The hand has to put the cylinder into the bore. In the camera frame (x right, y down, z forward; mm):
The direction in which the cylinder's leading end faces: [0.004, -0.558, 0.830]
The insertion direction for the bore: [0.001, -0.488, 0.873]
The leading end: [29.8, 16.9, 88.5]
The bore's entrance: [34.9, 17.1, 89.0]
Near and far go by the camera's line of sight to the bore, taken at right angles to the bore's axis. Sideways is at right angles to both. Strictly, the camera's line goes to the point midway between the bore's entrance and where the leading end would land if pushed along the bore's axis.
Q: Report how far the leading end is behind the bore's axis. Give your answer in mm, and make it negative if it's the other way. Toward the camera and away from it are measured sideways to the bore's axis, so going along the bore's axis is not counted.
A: -2.9

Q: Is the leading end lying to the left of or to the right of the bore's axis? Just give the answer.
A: left

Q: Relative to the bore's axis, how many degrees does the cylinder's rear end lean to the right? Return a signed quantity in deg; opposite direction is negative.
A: -2

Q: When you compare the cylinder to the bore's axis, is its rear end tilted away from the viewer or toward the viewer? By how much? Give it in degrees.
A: away, 4°
